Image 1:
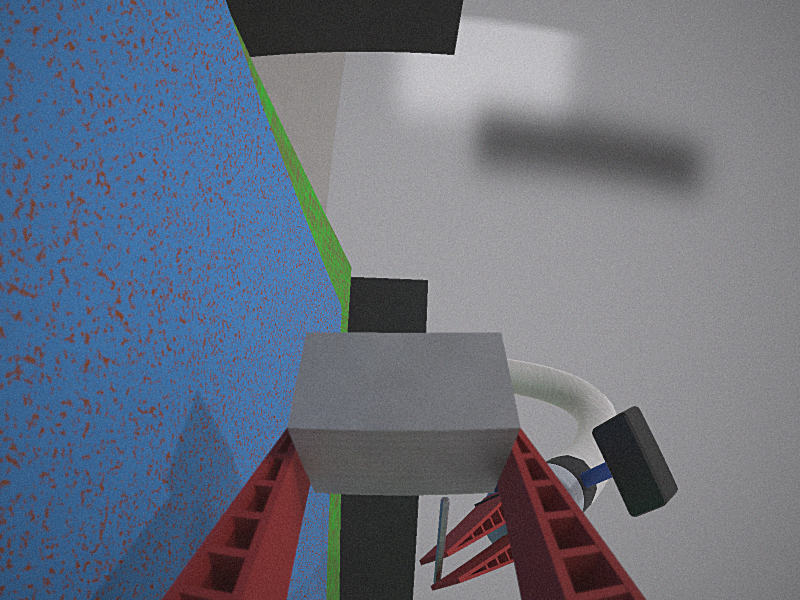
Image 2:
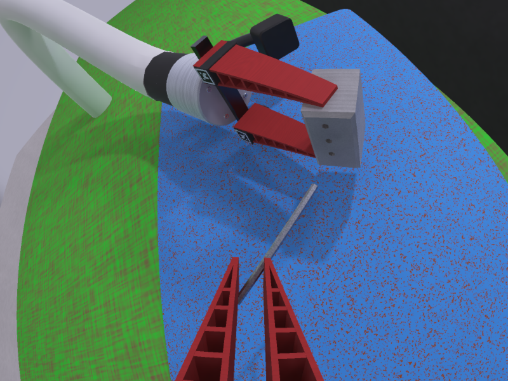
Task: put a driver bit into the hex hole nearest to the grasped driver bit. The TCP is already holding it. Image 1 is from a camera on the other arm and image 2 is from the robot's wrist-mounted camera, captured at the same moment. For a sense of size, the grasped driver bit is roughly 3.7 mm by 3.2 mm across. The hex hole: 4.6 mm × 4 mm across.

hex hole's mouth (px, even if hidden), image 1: (457, 460)
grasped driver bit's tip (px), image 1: (445, 499)
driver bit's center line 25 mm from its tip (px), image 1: (441, 534)
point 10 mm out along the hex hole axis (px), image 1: (454, 473)
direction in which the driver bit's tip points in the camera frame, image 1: [0.00, -0.92, -0.40]
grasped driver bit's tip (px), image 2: (315, 185)
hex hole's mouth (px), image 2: (325, 126)
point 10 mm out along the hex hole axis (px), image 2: (322, 139)
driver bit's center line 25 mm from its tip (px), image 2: (289, 225)
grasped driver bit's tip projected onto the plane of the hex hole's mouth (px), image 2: (328, 127)
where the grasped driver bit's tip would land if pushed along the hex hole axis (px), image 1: (454, 455)

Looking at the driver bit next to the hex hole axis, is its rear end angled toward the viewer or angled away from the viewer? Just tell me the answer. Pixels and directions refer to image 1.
toward

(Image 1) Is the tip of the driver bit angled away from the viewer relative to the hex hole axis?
yes

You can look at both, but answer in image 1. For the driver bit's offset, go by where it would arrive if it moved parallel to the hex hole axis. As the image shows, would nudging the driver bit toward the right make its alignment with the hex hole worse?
No

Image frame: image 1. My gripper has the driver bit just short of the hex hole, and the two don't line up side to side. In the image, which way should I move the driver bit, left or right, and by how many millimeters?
Right, 1.3 mm

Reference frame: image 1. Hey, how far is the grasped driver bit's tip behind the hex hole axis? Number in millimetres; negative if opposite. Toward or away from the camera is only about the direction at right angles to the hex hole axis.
1.4

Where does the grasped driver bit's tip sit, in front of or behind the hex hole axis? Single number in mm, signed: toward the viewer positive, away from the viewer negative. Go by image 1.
-1.4

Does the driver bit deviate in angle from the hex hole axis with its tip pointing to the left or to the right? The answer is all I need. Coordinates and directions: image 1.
left

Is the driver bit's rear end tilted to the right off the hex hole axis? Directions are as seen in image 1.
yes

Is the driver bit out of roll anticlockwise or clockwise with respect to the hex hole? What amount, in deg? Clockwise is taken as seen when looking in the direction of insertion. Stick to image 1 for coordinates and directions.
anticlockwise, 1°

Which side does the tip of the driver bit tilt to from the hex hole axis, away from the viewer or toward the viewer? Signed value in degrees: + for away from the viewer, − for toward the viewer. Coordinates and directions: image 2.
-5

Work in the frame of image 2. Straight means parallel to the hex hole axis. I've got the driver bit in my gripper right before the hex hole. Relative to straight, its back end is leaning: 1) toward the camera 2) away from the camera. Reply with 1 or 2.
2
